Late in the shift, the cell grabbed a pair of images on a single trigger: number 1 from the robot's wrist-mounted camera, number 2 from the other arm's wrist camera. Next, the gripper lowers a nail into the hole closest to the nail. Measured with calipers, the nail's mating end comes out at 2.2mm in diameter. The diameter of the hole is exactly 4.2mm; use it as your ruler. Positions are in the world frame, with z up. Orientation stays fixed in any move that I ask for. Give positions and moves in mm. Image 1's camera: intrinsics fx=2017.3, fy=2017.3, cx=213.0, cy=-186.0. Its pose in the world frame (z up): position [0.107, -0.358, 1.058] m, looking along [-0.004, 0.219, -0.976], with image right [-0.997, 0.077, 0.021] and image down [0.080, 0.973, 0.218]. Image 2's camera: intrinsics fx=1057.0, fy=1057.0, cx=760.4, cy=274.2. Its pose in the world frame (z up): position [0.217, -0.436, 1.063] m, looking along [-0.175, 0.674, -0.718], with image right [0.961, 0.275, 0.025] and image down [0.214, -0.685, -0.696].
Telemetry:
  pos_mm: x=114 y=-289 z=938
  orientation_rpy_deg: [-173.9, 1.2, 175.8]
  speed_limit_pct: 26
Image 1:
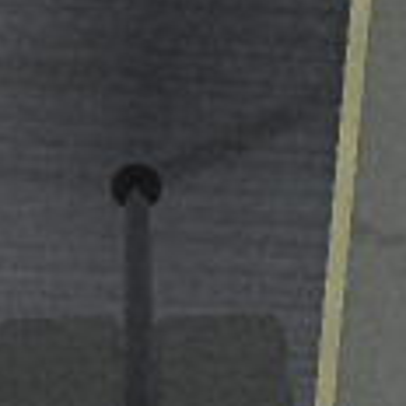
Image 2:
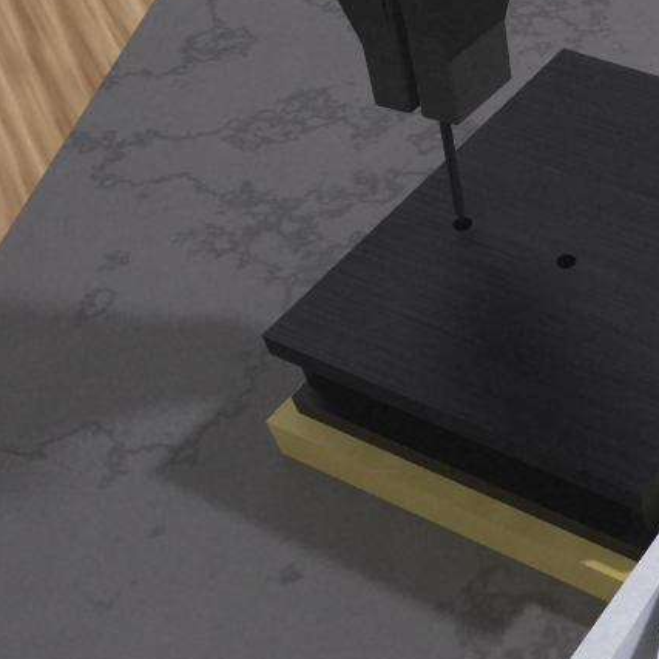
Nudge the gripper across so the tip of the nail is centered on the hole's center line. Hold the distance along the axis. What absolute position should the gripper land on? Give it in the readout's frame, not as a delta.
x=114 y=-289 z=938
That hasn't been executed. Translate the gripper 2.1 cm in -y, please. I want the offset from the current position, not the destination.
x=0 y=-21 z=0
